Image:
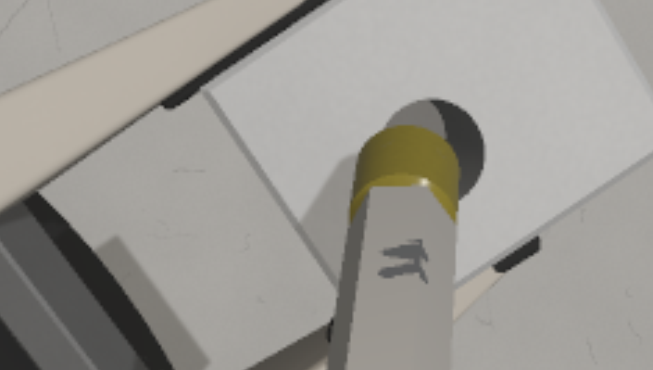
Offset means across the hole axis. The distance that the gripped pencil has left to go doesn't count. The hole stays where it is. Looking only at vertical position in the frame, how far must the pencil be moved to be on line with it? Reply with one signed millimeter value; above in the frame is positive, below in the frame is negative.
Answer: +1.0 mm
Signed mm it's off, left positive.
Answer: 2.7 mm
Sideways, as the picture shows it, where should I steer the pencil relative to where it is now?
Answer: Further right
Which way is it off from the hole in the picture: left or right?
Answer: Left
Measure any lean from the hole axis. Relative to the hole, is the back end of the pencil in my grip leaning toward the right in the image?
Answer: No
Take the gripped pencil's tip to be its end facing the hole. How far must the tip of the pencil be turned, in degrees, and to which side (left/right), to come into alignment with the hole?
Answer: 7.5 degrees, left
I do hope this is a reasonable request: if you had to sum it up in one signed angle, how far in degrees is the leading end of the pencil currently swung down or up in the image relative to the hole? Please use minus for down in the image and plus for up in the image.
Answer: +25.1°
